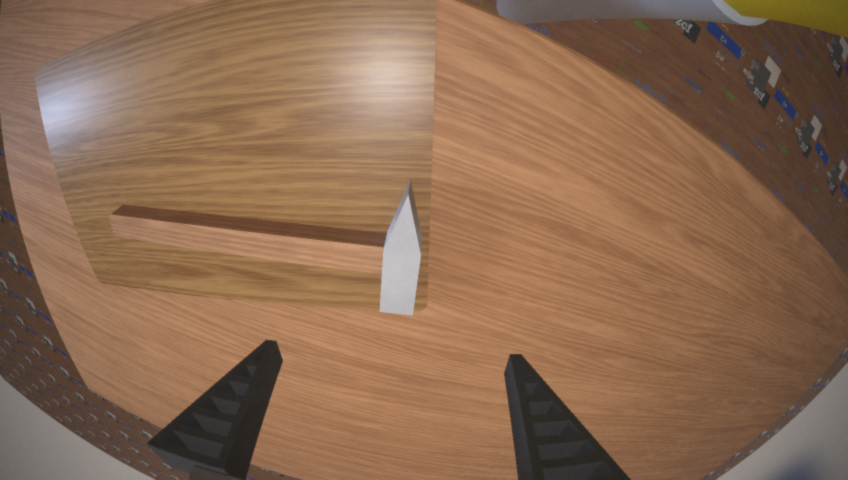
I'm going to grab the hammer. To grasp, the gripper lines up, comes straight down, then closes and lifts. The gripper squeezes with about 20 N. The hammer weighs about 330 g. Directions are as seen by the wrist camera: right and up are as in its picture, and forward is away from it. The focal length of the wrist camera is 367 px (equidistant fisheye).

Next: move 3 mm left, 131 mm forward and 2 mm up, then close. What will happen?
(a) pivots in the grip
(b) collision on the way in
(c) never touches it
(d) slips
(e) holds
e

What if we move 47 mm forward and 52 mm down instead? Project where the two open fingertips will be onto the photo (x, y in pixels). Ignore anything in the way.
[321, 416] and [481, 425]

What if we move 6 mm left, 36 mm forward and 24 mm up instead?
[293, 277] and [477, 287]
